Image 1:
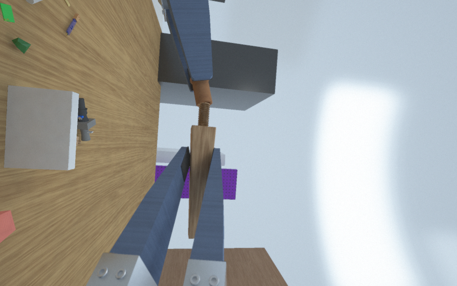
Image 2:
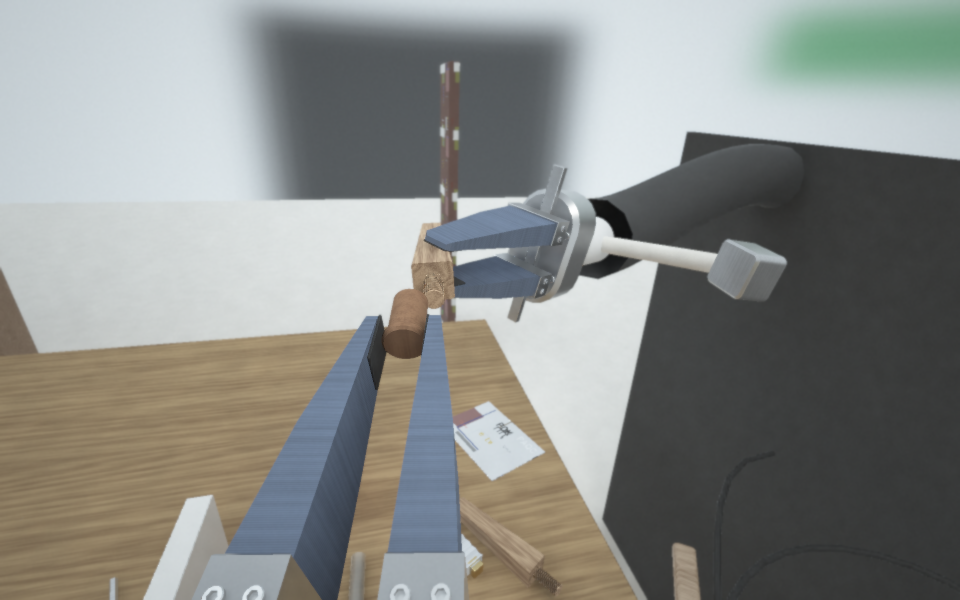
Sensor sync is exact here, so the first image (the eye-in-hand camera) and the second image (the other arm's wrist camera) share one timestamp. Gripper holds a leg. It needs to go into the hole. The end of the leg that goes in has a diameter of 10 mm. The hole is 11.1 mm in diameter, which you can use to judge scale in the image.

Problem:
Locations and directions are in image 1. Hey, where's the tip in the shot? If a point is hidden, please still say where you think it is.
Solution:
(204, 103)
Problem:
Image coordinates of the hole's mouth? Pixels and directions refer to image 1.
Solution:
(204, 104)
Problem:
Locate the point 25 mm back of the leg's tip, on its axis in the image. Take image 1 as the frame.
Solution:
(202, 131)
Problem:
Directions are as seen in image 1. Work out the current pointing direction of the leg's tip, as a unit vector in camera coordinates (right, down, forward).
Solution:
[0.05, -0.99, 0.12]
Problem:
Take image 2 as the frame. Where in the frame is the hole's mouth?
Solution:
(410, 302)
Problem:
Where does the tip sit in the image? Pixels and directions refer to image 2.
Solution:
(433, 299)
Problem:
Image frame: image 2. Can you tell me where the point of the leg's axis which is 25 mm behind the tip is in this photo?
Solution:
(433, 279)
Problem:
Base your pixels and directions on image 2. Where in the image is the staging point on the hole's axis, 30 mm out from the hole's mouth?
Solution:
(416, 264)
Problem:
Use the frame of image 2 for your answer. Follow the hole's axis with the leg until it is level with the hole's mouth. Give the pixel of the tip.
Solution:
(433, 304)
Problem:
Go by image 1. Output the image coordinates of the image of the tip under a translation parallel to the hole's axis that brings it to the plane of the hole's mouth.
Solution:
(203, 100)
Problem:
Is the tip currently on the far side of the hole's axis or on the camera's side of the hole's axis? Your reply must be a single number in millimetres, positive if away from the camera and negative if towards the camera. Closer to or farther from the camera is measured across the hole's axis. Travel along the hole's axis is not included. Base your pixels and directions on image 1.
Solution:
-10.1
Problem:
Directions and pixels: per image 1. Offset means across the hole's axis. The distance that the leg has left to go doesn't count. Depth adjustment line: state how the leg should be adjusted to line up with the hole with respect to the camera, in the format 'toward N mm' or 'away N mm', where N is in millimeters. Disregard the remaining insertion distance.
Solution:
away 10.1 mm
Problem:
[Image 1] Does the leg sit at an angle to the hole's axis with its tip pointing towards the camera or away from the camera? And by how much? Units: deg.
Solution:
2 deg towards
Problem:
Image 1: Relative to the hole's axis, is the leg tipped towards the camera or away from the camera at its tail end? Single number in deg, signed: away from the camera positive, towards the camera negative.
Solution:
2
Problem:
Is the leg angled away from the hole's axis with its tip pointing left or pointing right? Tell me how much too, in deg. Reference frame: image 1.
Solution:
14 deg right
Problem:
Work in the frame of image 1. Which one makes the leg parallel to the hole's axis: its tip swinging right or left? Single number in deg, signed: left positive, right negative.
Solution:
14
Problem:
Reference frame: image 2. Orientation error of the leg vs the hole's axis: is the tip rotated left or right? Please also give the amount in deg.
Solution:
2 deg right
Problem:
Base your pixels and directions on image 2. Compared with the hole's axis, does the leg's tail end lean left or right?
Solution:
Left
